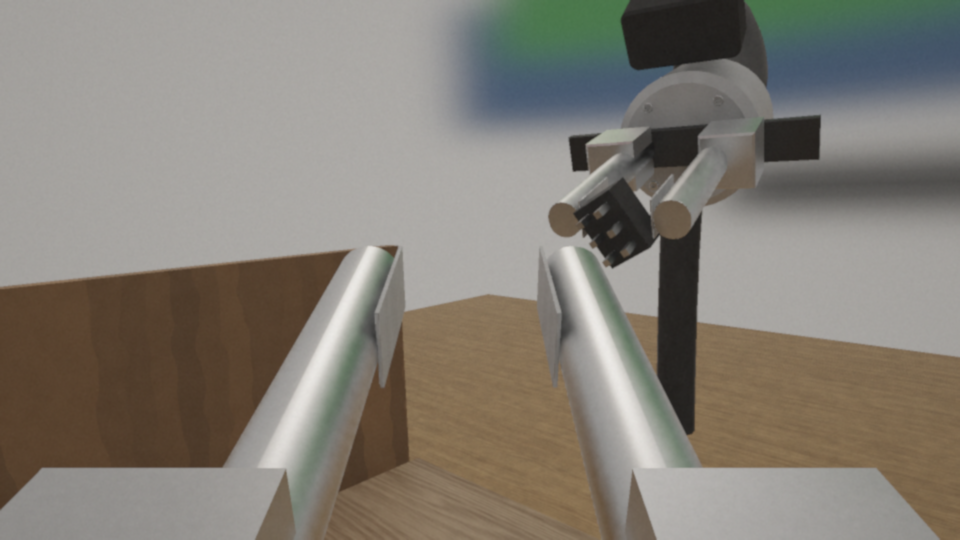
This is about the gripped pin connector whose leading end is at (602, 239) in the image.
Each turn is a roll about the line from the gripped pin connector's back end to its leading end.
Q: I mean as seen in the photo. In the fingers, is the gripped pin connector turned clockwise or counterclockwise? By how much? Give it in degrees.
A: counterclockwise, 31°
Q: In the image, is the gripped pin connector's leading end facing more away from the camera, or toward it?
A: toward
